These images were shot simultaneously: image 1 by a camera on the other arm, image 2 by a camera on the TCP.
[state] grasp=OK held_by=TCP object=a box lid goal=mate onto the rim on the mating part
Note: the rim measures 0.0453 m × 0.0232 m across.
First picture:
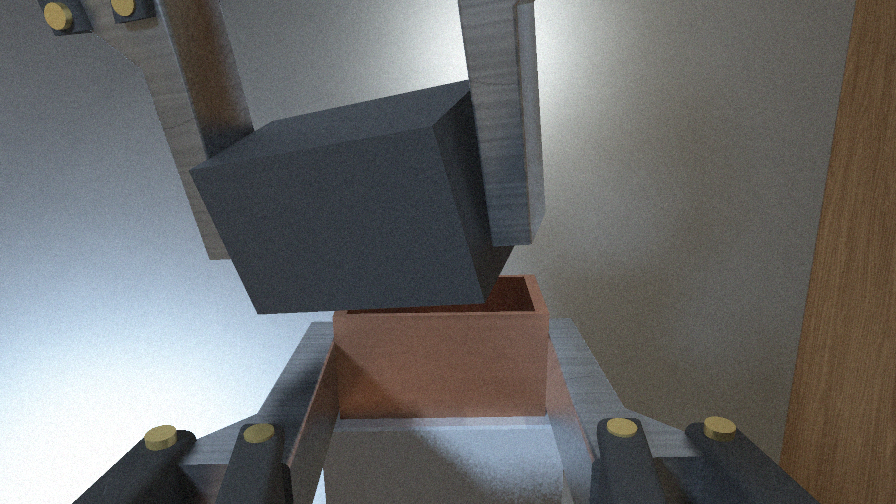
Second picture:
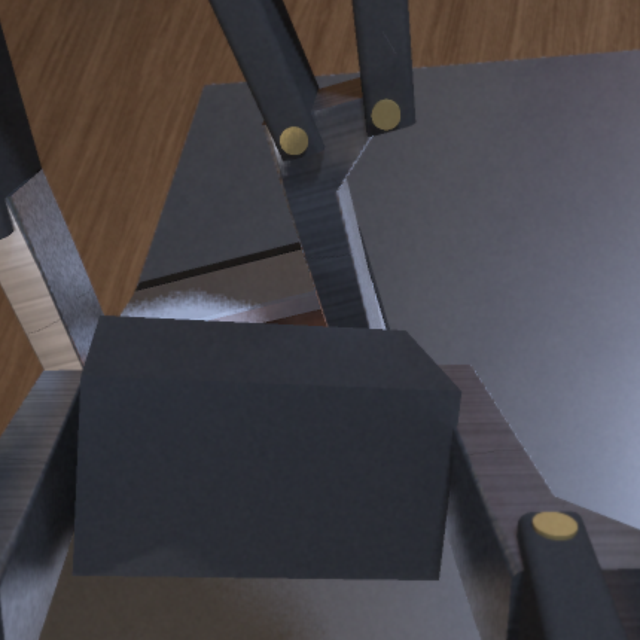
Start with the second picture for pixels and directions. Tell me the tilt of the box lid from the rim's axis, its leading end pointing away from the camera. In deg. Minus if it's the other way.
14
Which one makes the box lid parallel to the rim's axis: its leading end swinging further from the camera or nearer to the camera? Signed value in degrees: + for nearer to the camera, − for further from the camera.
14
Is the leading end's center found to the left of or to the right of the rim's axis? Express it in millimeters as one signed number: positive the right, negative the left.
1
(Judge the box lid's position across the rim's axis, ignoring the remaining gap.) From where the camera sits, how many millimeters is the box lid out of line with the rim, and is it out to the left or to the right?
1 mm, to the right
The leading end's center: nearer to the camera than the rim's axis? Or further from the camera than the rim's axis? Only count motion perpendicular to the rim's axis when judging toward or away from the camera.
Nearer
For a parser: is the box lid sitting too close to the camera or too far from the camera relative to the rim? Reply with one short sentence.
It is too close to the camera.
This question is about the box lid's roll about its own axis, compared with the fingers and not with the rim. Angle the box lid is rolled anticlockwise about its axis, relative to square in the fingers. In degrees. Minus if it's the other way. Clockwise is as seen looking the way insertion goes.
-5
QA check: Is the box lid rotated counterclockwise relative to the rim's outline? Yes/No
No
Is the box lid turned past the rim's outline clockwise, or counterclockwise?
clockwise
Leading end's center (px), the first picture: (391, 272)
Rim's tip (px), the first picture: (441, 294)
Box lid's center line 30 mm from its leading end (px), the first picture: (340, 131)
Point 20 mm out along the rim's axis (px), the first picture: (439, 208)
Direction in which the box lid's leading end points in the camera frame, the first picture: [0.27, 0.87, 0.42]
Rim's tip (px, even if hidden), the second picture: (228, 446)
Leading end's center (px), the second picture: (249, 403)
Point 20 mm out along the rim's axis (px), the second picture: (208, 514)
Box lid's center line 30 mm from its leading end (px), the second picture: (267, 477)
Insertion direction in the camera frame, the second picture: [0.10, -0.38, 0.92]
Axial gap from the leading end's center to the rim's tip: 10 mm
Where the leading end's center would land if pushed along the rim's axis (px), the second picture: (258, 373)
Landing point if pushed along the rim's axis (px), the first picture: (393, 318)
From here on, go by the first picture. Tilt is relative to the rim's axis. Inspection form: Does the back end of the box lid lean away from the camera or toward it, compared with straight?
The back end leans 6° toward the camera.
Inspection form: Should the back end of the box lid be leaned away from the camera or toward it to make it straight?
The back end should be leaned 6° away from the camera.
